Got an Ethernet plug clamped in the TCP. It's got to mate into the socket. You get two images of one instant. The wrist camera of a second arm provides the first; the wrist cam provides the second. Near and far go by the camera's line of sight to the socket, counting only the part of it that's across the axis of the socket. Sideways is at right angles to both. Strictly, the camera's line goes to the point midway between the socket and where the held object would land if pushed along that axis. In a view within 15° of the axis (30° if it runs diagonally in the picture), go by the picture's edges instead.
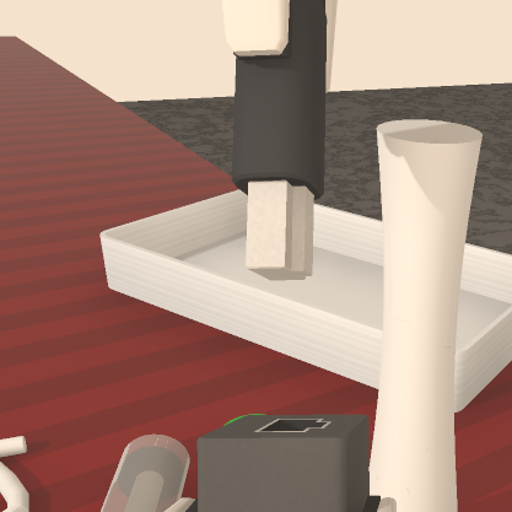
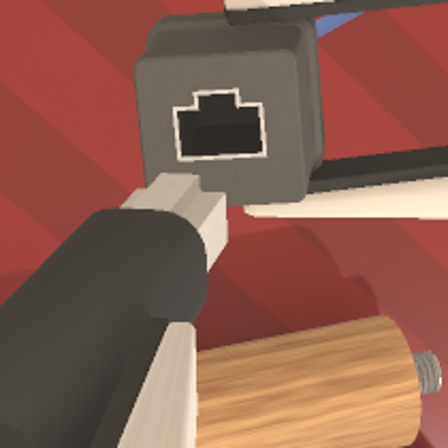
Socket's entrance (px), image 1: (290, 425)
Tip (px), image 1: (277, 274)
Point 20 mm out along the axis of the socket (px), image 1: (290, 308)
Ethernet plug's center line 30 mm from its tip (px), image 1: (281, 109)
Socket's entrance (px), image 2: (219, 131)
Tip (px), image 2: (182, 214)
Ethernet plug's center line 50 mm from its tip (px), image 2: (7, 436)
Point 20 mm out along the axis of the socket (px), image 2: (198, 178)
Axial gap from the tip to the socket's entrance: 25.8 mm
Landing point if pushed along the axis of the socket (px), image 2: (212, 148)
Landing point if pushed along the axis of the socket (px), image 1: (278, 424)
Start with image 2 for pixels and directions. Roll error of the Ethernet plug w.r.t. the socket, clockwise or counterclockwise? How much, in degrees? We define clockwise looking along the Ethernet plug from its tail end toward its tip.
Clockwise, 3°
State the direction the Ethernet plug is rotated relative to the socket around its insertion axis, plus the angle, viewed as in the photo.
clockwise, 3°
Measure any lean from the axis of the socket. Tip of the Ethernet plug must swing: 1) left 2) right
1
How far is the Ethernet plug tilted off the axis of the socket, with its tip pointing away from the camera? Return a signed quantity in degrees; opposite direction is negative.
-4
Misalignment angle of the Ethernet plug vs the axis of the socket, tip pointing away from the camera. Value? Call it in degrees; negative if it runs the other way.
-4
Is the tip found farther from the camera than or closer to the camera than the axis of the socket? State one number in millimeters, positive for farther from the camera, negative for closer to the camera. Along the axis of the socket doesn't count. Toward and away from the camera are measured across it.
2.9
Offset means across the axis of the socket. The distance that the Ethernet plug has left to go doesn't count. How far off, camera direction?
2.9 mm too far from the camera.
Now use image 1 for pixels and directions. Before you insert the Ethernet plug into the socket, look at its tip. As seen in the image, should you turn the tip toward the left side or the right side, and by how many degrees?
The right side, 2 degrees
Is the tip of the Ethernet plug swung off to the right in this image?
No.
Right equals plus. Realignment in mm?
2.1 mm
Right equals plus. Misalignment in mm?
-2.1 mm
